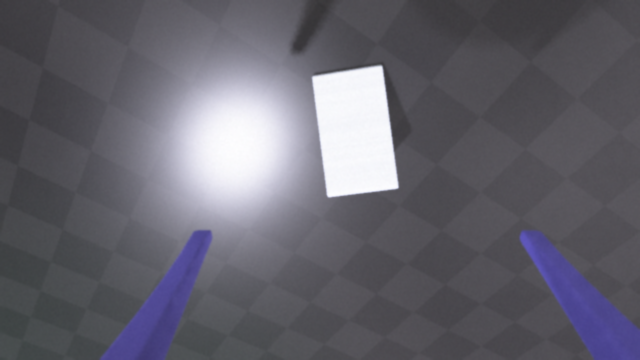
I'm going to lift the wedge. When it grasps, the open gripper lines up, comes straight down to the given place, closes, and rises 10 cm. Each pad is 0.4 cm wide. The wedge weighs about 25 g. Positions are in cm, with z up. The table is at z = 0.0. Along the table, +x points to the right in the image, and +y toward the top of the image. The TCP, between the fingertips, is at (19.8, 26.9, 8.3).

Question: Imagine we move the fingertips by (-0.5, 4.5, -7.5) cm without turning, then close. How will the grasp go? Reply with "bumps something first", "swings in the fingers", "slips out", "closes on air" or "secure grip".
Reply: closes on air

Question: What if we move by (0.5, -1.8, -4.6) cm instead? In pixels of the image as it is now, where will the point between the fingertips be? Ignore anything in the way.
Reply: (364, 201)

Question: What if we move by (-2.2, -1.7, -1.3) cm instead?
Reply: (299, 248)
